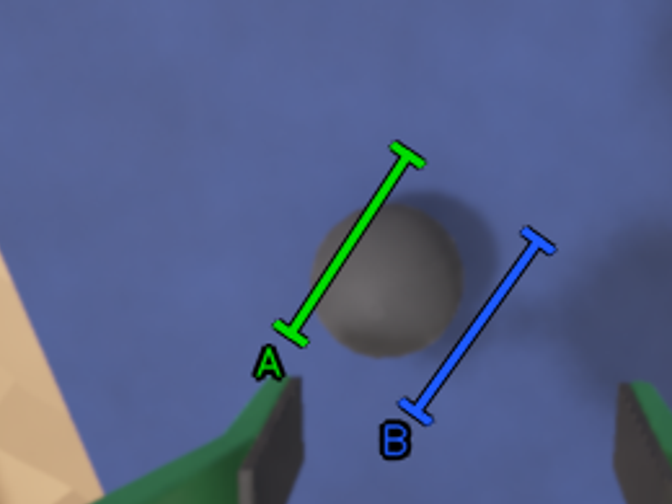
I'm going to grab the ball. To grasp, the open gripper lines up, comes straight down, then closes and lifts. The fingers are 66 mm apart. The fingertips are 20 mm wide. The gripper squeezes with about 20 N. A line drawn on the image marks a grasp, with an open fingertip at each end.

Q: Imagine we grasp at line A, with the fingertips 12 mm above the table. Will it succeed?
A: Yes
